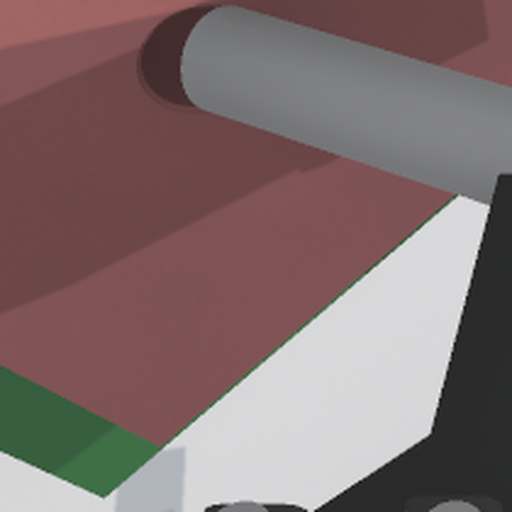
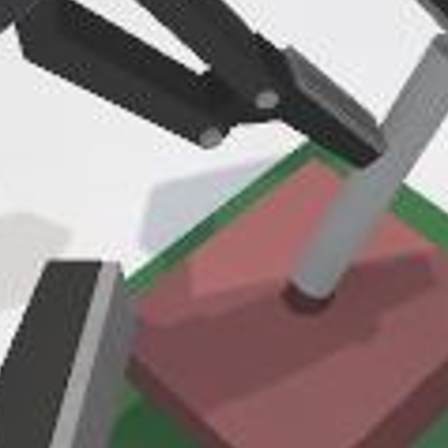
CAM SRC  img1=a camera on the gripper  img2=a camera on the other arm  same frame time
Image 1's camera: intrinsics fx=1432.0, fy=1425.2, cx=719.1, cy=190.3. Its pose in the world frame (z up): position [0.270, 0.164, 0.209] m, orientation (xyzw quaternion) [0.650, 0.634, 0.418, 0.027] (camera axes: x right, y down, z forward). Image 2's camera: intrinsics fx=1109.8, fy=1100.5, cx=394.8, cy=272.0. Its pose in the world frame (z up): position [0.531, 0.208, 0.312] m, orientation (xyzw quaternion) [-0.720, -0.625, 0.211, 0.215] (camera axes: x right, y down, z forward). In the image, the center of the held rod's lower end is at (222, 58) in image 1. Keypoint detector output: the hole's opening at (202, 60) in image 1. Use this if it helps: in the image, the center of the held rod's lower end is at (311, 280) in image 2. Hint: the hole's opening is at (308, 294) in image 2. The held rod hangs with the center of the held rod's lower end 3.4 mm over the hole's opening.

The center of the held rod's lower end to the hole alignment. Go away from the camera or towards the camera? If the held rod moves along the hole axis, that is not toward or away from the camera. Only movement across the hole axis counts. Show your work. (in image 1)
Image 1: tip at (222, 58), hole at (202, 60)
Image 2: tip at (311, 280), hole at (308, 294)
Let g be the gap along the axis, d the offset away from image 1's camera, and s the offset to the right in image 1
s ≈ 2.0 mm
In image 1 it looks 0.7 mm out along the axis: 0.56 g + 0.83 d - 0.01 s = 0.7
In image 2 it looks 3.5 mm out along the axis: 0.57 g - 0.79 d + 0.25 s = 3.5
Solving: g = 3.3 mm, d = -1.4 mm
Answer: away
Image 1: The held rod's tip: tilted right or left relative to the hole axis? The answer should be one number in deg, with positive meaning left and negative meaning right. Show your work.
Tip at (222, 58)
30 mm back along its center line: (439, 127)
If it were straight, that would be at (308, 212)
The difference has a component of 157.9 px right
At about 10.04 px/mm, that's 157.9 / 10.04 = 15.7 mm
Its tail end leans asin(15.7 / 30) = 32° that way, so its tip points left
Answer: 32
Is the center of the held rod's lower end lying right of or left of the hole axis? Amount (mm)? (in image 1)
2.0 mm right
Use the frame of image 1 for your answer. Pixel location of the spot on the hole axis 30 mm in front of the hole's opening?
(284, 211)
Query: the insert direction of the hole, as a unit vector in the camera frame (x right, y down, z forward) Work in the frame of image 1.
[-0.51, -0.57, 0.65]
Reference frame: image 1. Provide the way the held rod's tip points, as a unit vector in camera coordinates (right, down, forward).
[-0.88, -0.27, 0.38]
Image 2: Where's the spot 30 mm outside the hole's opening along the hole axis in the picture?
(296, 227)
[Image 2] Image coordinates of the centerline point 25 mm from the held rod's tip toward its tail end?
(352, 216)
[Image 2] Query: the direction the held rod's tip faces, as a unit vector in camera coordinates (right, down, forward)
[-0.46, 0.66, 0.60]
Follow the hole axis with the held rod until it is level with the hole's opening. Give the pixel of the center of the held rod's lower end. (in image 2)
(312, 287)
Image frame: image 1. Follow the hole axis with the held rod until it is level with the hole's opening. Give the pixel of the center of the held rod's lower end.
(214, 43)
